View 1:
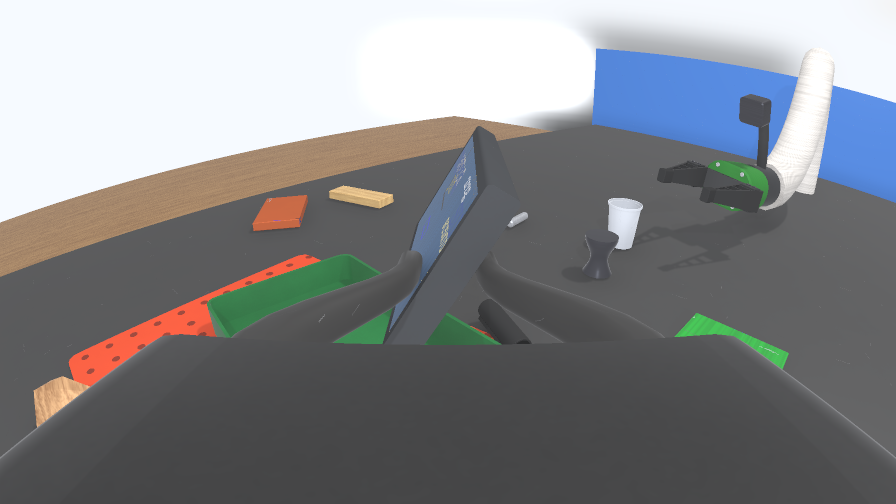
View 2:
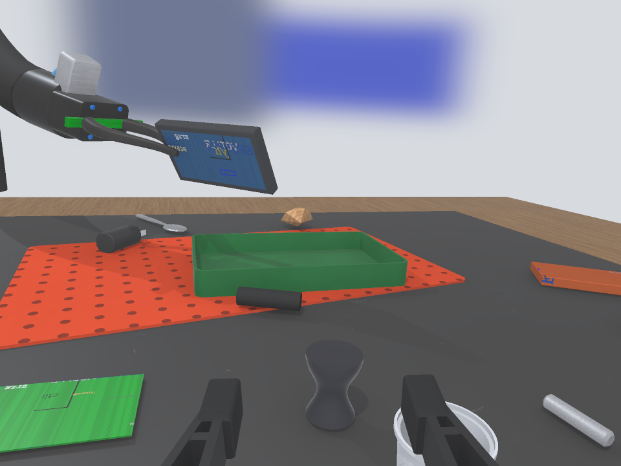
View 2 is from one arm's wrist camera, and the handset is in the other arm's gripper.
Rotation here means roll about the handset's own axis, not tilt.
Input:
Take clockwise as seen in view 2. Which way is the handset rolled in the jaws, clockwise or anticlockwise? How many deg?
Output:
Anticlockwise, 31°
